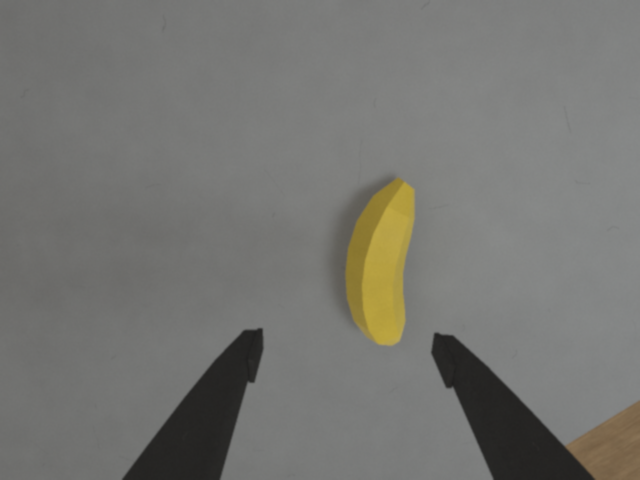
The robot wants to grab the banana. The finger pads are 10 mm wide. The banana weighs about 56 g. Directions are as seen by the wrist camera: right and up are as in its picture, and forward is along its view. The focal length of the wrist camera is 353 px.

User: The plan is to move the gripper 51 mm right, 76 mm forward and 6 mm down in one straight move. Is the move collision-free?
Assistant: No.

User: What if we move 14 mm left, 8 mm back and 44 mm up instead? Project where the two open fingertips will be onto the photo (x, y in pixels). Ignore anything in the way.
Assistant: [221, 224] and [400, 228]

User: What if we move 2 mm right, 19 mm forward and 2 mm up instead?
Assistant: [275, 322] and [423, 326]

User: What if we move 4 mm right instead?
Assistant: [274, 338] and [443, 342]

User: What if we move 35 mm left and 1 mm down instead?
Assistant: [175, 340] and [343, 344]

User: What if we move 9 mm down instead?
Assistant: [263, 361] and [432, 366]

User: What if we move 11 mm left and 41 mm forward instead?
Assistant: [253, 315] and [384, 319]

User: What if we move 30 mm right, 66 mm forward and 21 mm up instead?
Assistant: [332, 270] and [446, 273]
